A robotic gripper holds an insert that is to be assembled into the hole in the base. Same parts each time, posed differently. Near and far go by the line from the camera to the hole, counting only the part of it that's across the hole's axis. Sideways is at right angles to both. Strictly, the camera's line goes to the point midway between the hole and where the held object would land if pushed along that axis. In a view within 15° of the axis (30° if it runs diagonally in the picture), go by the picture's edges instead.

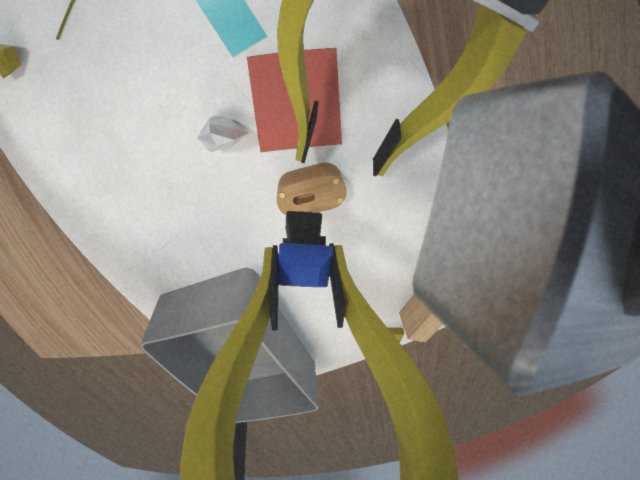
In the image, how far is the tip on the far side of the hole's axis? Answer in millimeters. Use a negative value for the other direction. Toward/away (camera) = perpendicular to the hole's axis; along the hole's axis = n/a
-4.4
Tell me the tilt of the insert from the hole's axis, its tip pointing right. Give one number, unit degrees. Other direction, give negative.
1
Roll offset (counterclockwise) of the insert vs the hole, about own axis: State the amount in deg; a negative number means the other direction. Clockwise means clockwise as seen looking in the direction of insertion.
-19
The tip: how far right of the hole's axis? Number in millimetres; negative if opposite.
-0.8
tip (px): (303, 215)
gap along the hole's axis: 28.6 mm

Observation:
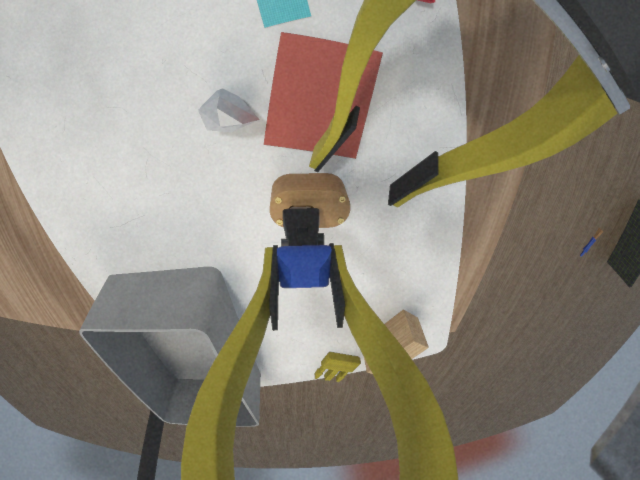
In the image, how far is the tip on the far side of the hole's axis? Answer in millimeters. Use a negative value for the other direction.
-0.3
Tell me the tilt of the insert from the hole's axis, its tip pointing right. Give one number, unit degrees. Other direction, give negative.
0
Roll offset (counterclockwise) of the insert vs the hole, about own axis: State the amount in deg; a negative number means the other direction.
0
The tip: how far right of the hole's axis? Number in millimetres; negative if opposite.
-0.3
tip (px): (300, 210)
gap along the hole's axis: 1.0 mm

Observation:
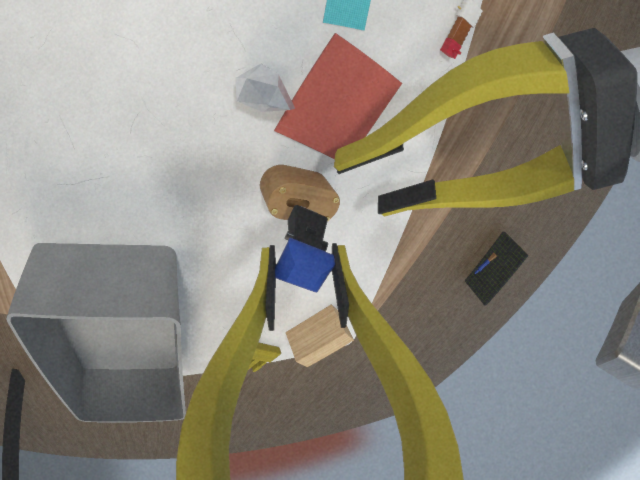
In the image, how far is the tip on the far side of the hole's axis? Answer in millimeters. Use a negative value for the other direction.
2.4
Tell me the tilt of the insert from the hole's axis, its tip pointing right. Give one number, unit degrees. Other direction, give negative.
16
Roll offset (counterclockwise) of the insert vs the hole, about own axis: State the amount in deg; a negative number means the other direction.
-2
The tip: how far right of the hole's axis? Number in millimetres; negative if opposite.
2.4
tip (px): (308, 212)
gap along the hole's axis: 8.9 mm

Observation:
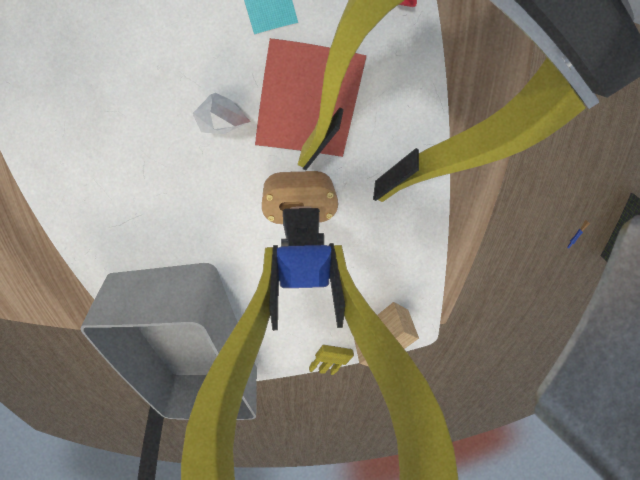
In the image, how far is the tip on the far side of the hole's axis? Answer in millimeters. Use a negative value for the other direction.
-3.3
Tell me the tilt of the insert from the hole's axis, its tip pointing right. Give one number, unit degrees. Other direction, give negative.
1
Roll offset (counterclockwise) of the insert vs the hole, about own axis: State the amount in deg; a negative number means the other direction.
0
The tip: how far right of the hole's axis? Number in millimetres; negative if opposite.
5.2
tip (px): (300, 210)
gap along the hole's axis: 11.1 mm

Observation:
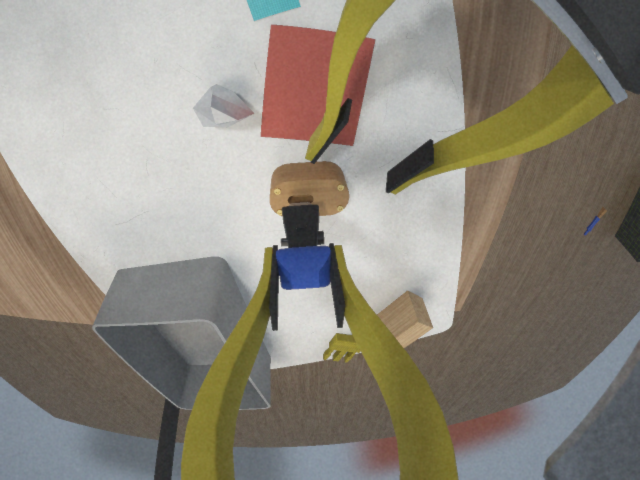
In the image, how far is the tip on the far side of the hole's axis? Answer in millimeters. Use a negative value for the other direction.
0.1
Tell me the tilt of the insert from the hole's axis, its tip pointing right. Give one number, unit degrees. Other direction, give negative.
0
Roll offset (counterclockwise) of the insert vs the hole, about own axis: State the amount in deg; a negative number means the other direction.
0
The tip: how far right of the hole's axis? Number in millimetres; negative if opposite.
-0.5
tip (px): (300, 206)
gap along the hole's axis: 6.6 mm

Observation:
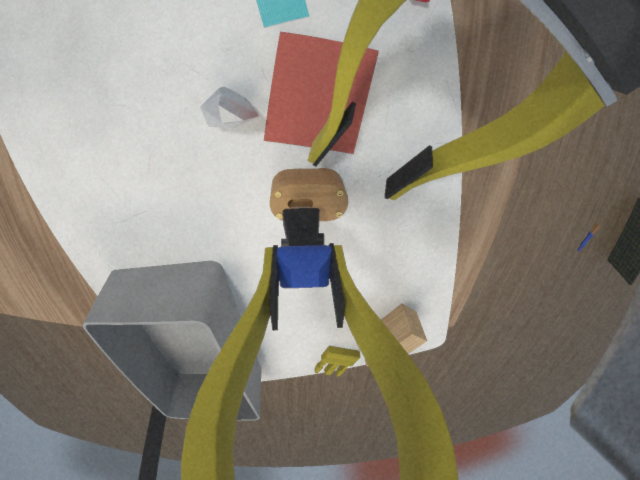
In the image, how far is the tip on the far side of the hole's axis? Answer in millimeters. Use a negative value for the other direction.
0.0
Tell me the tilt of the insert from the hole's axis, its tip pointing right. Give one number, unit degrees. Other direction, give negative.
0
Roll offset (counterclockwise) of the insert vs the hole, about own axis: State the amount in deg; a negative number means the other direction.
0
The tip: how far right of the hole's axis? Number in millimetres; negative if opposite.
0.0
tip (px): (300, 210)
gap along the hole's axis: 7.4 mm

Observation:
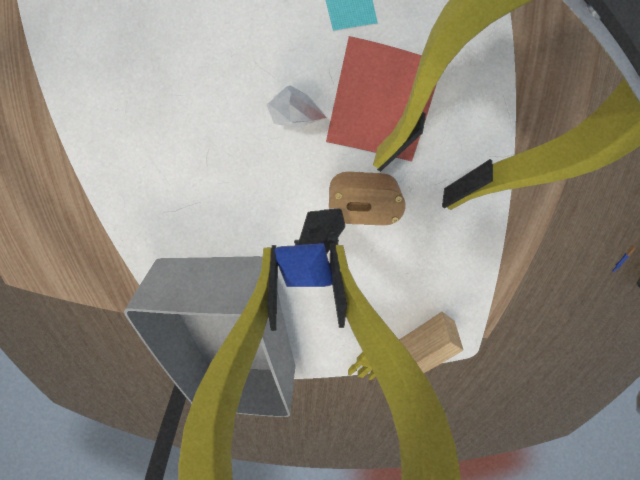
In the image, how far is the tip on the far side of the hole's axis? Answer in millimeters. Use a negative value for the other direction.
-3.4
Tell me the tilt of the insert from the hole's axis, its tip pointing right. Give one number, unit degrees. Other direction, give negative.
12
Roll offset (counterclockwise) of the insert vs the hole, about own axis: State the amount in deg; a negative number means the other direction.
16
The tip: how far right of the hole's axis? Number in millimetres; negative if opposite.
-17.2
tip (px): (329, 212)
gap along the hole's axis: 10.6 mm

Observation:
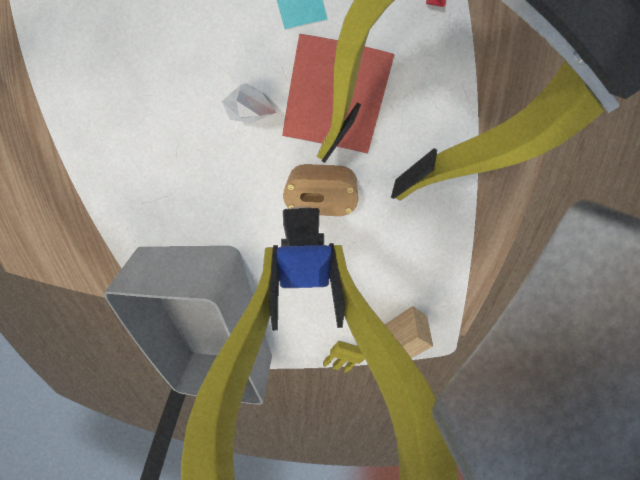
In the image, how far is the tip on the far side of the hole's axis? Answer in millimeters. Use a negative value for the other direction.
-0.4
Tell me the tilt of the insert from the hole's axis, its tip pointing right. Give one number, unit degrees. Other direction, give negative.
-8
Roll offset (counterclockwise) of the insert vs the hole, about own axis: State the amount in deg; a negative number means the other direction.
0
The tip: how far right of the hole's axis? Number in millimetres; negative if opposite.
-5.0
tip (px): (300, 210)
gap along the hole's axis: 18.0 mm
